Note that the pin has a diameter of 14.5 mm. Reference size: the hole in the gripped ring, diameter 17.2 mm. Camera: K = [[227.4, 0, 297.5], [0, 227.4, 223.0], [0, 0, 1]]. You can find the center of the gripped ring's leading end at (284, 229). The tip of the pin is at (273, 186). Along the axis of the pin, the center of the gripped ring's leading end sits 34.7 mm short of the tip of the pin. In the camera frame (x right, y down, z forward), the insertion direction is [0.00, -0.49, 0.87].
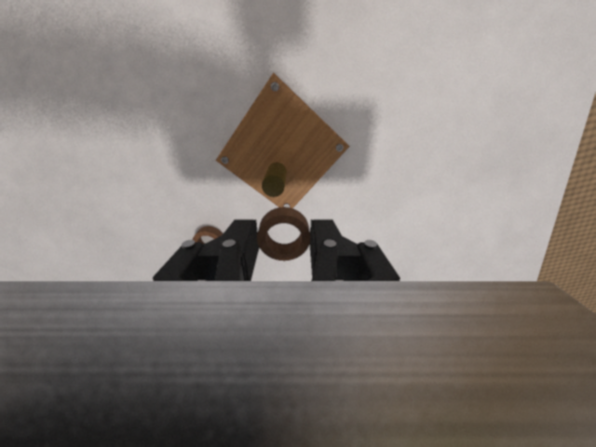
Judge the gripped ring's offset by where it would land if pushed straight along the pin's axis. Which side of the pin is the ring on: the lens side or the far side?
the far side
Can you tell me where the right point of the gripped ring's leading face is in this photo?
(308, 233)
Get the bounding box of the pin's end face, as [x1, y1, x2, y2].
[261, 175, 284, 197]
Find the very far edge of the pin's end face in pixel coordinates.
(271, 197)
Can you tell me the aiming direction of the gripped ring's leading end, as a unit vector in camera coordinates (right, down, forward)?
[-0.04, -0.47, 0.88]
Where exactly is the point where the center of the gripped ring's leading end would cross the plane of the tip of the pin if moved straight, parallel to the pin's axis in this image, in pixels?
(287, 202)
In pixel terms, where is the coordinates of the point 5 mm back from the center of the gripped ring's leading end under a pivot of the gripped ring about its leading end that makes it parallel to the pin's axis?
(283, 234)
